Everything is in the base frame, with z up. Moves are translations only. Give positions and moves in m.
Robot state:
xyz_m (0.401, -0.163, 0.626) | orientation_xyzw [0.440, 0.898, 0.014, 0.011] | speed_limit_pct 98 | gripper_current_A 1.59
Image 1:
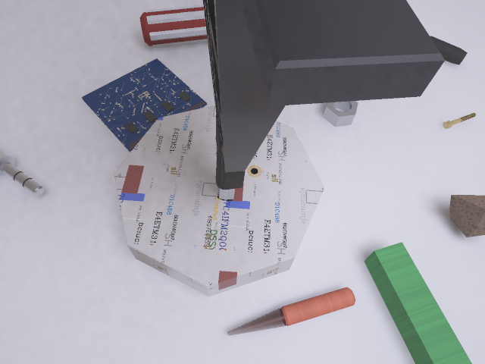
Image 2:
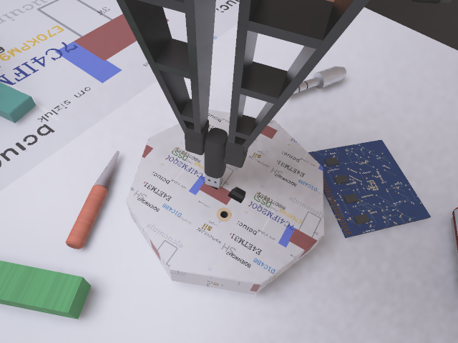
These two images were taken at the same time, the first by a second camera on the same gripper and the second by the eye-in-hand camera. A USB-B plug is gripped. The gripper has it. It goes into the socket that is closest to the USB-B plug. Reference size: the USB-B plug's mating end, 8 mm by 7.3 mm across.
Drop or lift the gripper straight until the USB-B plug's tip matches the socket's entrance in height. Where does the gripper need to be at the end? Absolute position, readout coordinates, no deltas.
(0.401, -0.163, 0.626)
